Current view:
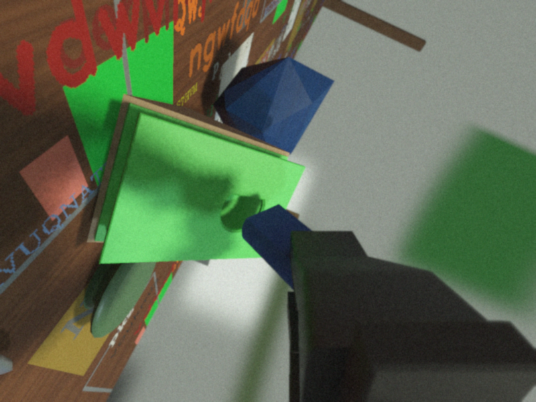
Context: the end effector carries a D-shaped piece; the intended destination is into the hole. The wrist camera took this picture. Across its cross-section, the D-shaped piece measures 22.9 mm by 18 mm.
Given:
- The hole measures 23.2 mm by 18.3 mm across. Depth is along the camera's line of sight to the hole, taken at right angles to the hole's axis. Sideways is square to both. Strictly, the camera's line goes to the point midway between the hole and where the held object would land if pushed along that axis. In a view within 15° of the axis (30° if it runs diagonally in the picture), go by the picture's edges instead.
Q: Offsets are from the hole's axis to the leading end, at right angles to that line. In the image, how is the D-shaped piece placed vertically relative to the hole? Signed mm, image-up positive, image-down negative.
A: +2.0 mm

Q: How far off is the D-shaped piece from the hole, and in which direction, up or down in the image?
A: 2.0 mm up

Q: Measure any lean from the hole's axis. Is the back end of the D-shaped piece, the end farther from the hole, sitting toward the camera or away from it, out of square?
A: Away from it

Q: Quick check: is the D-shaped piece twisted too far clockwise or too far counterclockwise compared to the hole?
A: counterclockwise

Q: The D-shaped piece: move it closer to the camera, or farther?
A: Closer

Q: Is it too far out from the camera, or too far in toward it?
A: Too far out from the camera, 2.3 mm.
